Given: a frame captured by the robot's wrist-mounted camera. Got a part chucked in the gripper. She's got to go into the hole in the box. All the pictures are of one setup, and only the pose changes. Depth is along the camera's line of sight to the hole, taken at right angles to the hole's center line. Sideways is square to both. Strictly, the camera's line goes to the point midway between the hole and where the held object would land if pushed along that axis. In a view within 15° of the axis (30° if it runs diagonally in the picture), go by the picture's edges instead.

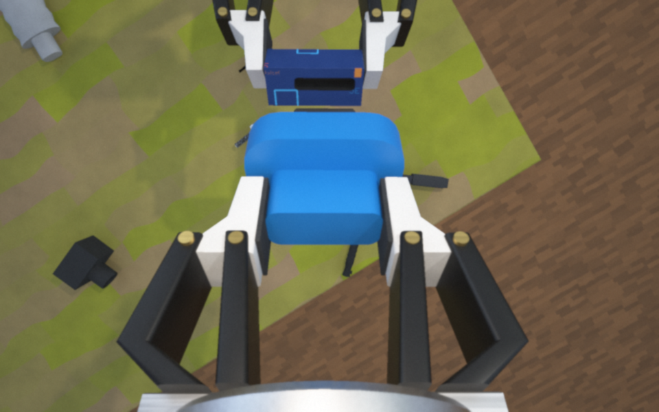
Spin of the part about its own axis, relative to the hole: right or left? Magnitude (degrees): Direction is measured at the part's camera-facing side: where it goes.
0°

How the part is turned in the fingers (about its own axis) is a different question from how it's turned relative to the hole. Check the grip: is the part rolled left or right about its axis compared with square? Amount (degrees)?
0°

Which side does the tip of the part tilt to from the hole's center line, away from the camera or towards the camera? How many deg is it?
0°

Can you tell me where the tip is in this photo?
(324, 112)

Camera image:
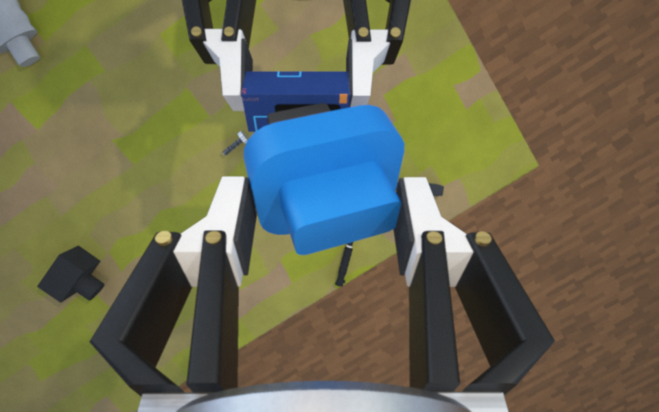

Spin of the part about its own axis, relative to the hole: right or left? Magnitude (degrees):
0°

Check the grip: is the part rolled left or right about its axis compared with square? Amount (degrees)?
0°

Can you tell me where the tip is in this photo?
(297, 112)

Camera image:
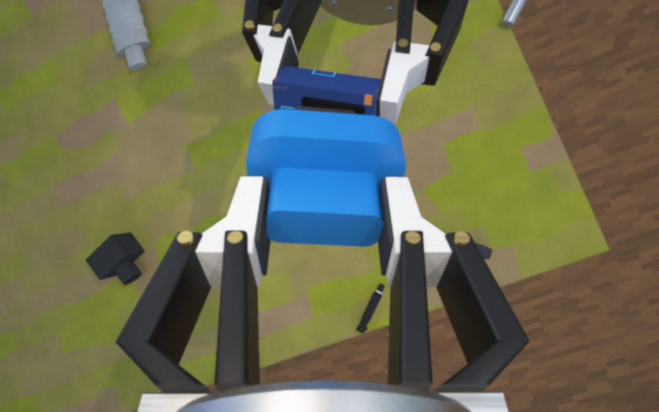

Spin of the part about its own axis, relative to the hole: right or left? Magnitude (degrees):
5° right

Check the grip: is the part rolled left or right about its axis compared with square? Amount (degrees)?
5° right

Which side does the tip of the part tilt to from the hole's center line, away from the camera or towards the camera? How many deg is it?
0°

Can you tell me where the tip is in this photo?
(324, 112)

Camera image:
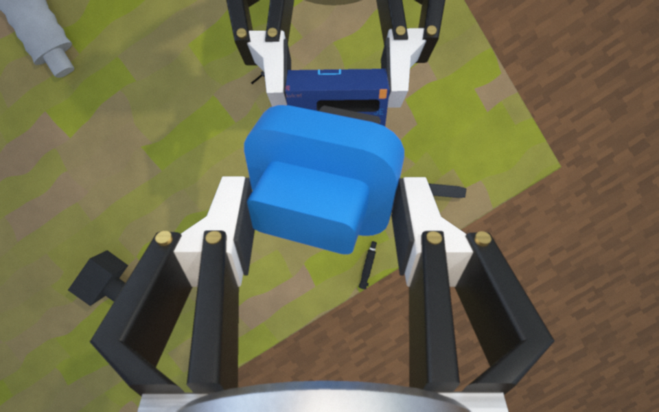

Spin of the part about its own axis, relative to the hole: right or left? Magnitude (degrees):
1° right

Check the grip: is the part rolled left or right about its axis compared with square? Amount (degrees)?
0°

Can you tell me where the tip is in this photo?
(350, 115)

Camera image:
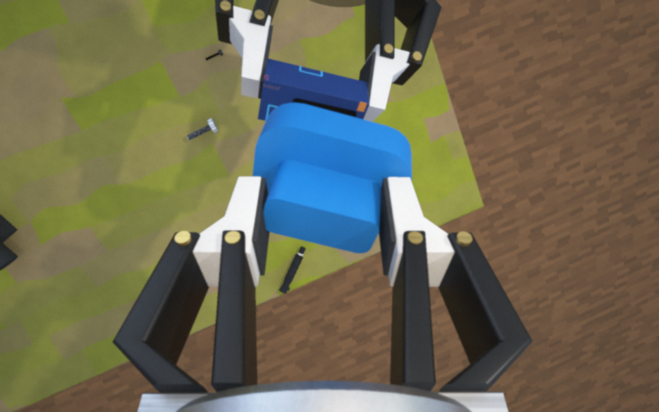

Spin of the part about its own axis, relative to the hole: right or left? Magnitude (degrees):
3° left

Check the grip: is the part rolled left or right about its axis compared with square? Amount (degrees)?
12° right

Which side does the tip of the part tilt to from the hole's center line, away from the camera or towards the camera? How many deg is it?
3° away

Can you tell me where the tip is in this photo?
(341, 118)

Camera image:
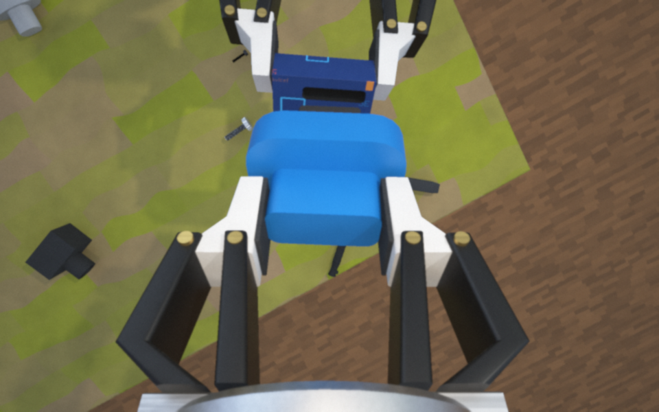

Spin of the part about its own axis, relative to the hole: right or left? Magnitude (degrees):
4° left

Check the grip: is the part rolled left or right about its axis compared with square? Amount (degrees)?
0°

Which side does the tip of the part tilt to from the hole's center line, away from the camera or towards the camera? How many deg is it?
1° away

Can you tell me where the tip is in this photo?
(329, 110)

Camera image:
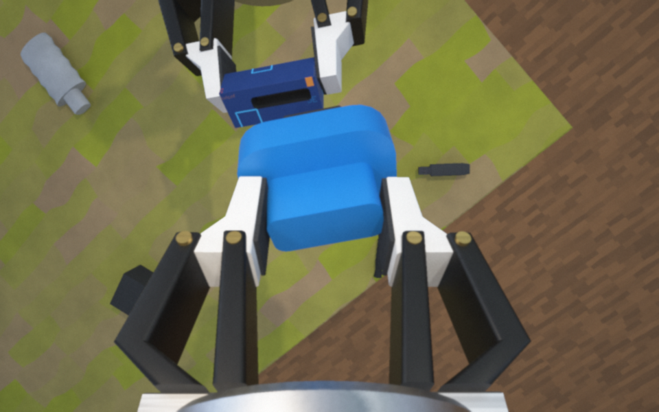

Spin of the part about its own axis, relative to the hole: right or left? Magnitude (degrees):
2° right

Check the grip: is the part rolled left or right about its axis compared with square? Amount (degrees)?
10° left

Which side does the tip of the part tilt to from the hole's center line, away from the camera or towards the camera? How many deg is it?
2° away

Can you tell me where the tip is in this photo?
(312, 114)

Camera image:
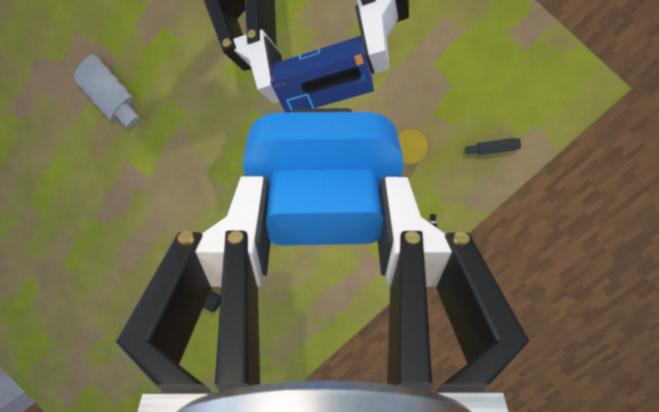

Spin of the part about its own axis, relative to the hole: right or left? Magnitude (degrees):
19° right

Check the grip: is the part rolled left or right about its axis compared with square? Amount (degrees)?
0°

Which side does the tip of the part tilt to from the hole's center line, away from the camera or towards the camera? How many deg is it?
0°

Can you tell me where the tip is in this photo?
(321, 112)
